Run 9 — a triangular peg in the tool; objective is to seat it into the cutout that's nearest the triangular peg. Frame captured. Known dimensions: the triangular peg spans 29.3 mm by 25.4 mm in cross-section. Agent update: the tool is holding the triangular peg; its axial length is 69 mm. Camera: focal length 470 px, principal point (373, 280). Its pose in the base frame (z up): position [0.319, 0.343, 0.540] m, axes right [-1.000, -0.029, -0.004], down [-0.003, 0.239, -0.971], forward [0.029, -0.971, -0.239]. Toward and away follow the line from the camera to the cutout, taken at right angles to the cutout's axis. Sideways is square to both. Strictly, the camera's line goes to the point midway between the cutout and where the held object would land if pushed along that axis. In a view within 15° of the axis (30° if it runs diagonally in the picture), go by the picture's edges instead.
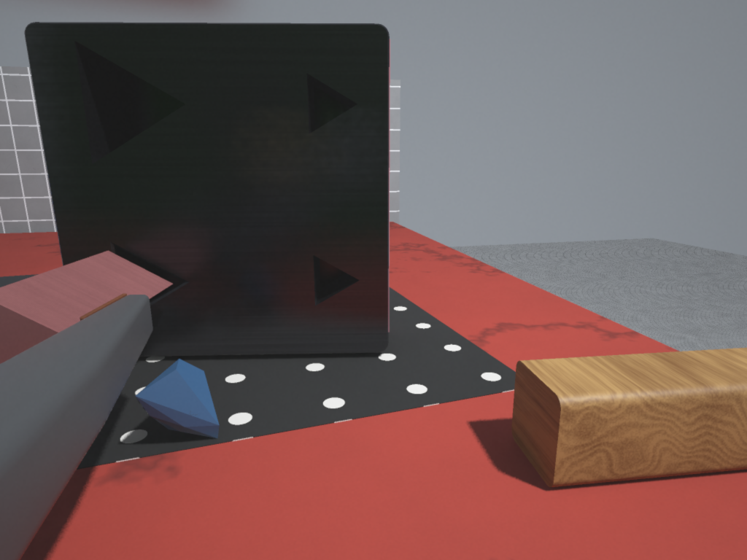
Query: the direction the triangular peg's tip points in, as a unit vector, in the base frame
[0.06, -1.00, 0.00]
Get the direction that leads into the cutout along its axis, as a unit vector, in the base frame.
[0.06, -1.00, 0.00]
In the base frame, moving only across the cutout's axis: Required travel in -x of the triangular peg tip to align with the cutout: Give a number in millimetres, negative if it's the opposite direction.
-0.1
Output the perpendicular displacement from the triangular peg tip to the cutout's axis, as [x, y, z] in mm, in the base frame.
[0.1, 0.0, -1.1]
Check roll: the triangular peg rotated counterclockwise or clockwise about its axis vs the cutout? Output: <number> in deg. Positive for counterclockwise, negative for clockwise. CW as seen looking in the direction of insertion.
0.0
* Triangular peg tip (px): (133, 284)
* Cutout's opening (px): (140, 282)
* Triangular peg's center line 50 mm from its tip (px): (60, 322)
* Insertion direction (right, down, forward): [-0.03, -0.24, 0.97]
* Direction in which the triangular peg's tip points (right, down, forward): [-0.03, -0.24, 0.97]
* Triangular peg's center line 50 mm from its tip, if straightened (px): (61, 322)
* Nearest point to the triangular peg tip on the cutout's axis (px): (133, 286)
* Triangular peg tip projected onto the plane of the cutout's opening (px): (140, 280)
